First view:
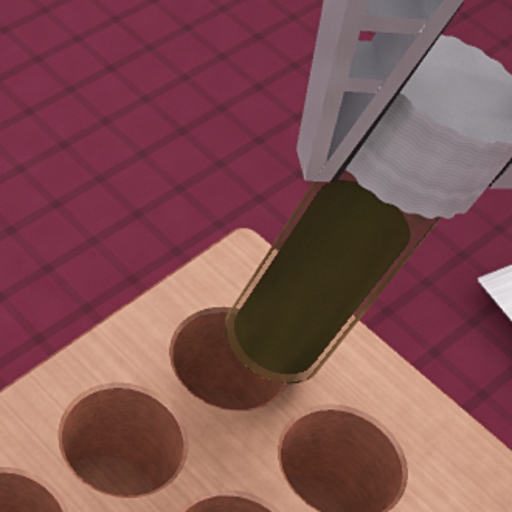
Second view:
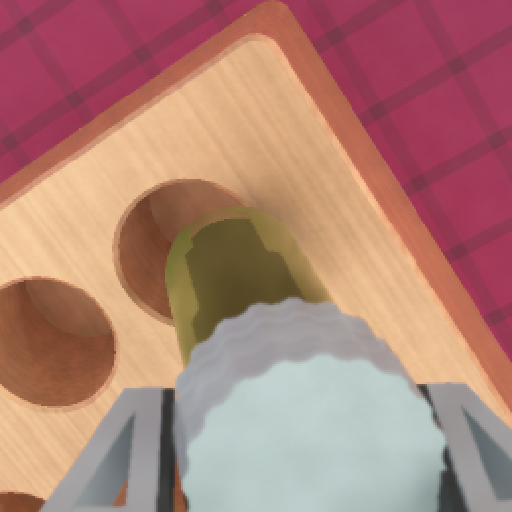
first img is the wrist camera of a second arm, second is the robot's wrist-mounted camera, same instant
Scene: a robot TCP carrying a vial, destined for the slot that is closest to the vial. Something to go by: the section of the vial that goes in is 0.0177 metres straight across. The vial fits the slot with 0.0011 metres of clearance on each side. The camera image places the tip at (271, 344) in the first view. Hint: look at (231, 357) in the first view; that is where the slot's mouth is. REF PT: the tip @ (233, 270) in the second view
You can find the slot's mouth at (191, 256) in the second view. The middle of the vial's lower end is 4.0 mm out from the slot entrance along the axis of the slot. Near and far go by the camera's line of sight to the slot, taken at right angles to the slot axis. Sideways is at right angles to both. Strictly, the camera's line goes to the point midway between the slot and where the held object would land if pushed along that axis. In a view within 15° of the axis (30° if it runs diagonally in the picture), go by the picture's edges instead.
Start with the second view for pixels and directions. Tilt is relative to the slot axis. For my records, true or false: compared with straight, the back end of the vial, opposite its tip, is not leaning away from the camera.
True

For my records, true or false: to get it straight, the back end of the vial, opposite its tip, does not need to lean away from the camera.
False

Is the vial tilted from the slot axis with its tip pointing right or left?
Left

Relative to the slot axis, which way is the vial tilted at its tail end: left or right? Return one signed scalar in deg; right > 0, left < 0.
11.0
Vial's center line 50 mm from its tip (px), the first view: (432, 121)
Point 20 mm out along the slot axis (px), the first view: (258, 288)
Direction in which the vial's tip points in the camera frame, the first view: [-0.27, 0.60, 0.75]
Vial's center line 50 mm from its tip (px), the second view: (302, 444)
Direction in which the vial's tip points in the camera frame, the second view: [-0.10, -0.39, 0.92]
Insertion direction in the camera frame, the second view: [0.12, -0.44, 0.89]
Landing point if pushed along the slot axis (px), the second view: (236, 260)
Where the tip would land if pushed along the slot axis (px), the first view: (265, 356)

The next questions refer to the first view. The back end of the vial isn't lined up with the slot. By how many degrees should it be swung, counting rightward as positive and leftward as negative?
-9.1°

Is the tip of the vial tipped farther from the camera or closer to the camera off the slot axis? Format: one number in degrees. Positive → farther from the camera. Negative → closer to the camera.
-9.6

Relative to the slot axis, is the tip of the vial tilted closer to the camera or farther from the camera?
Closer
